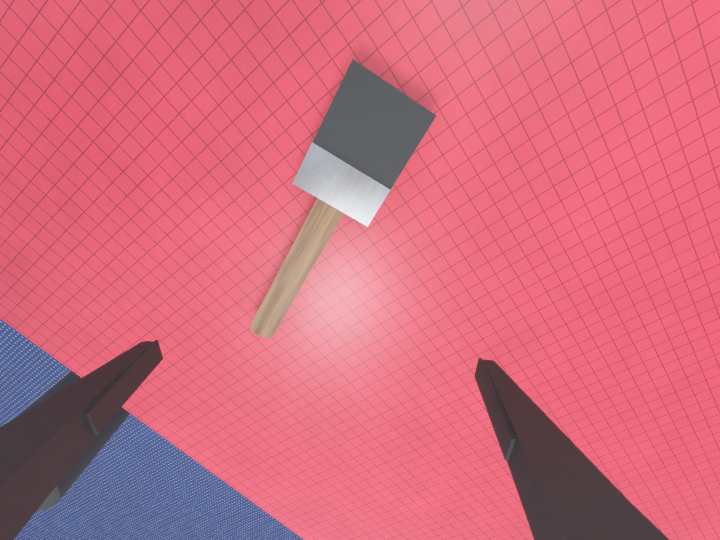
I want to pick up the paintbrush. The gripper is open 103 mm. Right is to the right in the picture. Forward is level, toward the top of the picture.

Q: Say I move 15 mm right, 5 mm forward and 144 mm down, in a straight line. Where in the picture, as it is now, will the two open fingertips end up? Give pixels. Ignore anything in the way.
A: [297, 213] and [443, 220]

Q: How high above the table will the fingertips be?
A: -22 mm

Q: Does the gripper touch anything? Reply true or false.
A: true

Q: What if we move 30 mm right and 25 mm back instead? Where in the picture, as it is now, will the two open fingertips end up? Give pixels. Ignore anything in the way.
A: [259, 407] and [551, 424]

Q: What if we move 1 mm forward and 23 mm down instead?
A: [194, 309] and [460, 323]
